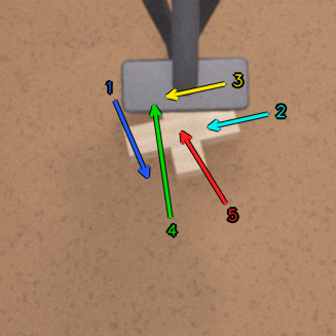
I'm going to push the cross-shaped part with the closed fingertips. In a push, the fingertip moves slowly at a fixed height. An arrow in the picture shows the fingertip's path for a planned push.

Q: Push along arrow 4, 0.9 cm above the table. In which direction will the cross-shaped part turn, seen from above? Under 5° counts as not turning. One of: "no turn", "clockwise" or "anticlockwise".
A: clockwise
